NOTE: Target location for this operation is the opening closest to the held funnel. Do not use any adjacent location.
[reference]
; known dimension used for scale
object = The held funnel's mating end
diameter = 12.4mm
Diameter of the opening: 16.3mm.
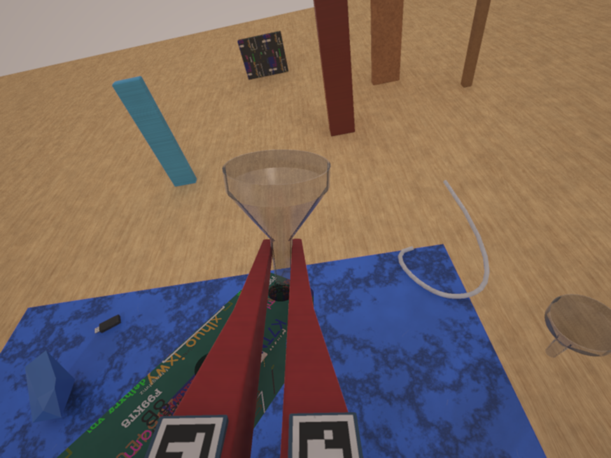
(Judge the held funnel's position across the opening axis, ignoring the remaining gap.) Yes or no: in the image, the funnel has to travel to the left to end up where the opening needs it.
Yes
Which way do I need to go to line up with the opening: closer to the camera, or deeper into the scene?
Closer to the camera.
